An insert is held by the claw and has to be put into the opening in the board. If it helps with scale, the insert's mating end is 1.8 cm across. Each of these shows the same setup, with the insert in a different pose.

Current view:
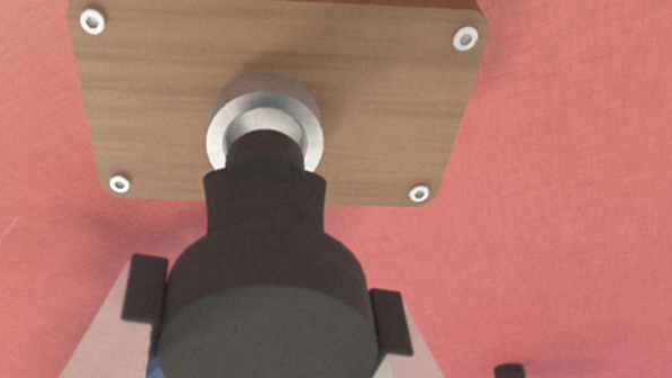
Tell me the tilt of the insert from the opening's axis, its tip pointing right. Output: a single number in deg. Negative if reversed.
0
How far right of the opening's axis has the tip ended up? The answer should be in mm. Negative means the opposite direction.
0
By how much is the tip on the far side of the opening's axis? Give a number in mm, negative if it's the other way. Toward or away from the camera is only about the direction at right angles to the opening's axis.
0
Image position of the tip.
x=264, y=162
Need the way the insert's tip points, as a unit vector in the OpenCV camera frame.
[-0.02, -0.76, 0.65]

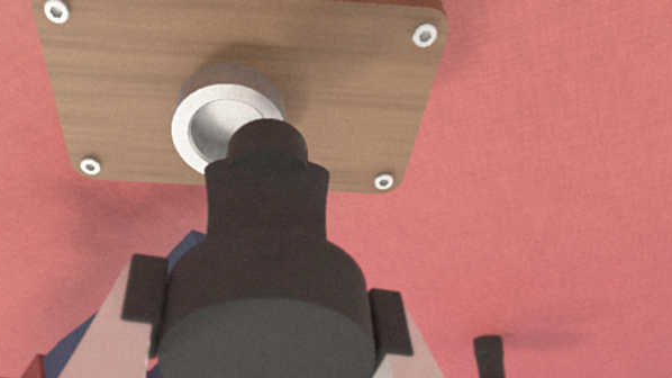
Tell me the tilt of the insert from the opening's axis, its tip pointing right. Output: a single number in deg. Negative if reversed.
0
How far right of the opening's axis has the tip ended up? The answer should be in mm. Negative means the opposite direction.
9
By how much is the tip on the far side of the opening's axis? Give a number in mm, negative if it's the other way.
-5
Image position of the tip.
x=267, y=150
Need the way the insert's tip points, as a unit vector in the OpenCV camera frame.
[0.00, -0.81, 0.59]

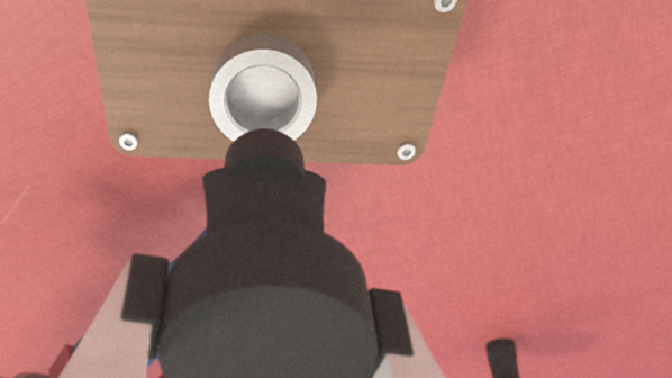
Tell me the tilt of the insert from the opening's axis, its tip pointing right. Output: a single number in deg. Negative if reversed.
0
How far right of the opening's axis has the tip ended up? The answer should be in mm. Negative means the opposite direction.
0
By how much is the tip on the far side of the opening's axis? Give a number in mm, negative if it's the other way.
0
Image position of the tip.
x=264, y=161
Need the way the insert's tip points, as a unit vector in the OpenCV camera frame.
[-0.02, -0.76, 0.65]

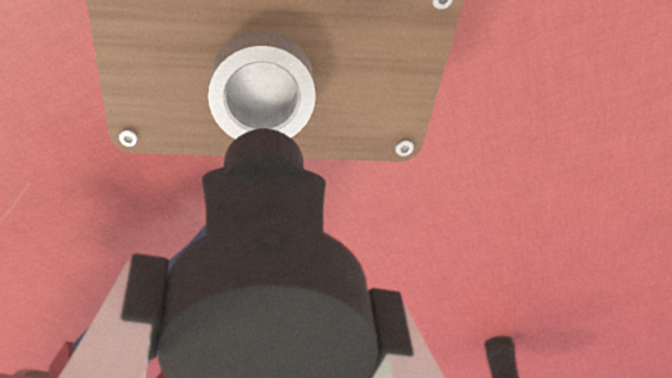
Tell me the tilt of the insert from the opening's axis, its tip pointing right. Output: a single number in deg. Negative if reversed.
0
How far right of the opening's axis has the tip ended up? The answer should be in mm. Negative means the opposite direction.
0
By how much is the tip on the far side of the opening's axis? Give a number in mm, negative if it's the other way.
0
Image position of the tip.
x=263, y=161
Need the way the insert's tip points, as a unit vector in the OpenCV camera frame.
[-0.02, -0.76, 0.64]

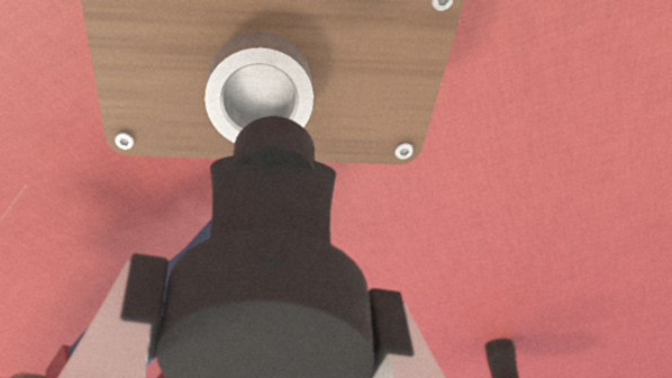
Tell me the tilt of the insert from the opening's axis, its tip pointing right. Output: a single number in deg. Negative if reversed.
3
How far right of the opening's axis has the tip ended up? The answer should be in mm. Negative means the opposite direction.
3
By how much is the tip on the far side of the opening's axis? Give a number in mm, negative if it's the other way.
-3
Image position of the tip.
x=274, y=148
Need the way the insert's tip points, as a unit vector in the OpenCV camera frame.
[0.03, -0.82, 0.57]

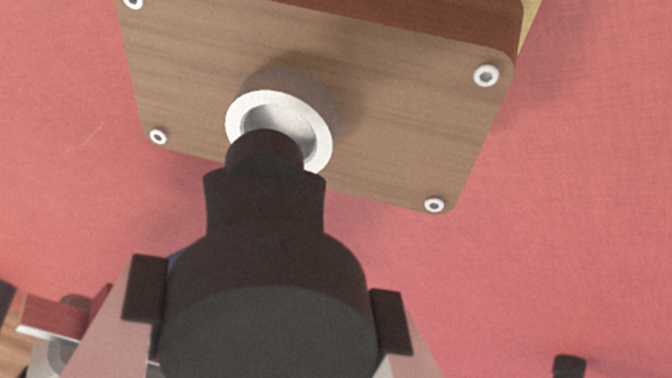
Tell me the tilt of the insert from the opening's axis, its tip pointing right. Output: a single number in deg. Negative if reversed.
-14
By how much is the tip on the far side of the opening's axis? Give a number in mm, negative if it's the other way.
-5
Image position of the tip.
x=264, y=161
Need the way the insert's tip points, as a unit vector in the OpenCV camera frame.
[-0.02, -0.76, 0.65]

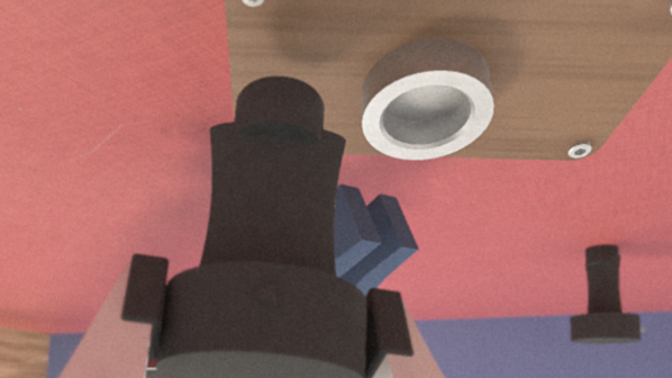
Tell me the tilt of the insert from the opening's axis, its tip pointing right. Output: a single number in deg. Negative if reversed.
3
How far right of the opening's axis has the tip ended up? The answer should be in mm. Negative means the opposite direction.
-30
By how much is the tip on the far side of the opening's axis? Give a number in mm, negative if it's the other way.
-11
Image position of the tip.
x=280, y=104
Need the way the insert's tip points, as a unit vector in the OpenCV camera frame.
[0.07, -0.96, 0.28]

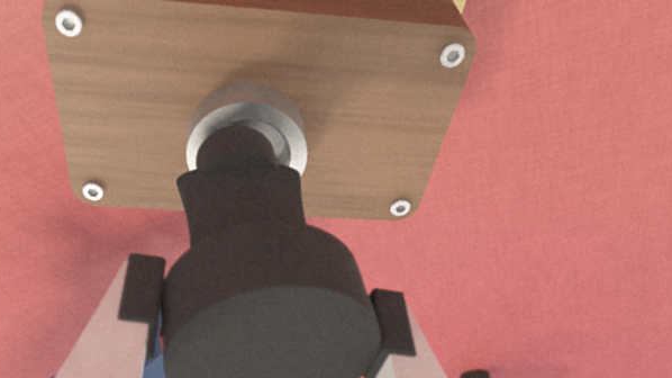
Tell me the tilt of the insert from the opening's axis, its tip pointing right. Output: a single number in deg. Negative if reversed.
-6
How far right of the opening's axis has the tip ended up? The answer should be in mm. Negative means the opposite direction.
-3
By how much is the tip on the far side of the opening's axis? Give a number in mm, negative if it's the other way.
0
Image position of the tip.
x=235, y=159
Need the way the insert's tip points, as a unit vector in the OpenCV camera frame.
[-0.15, -0.77, 0.62]
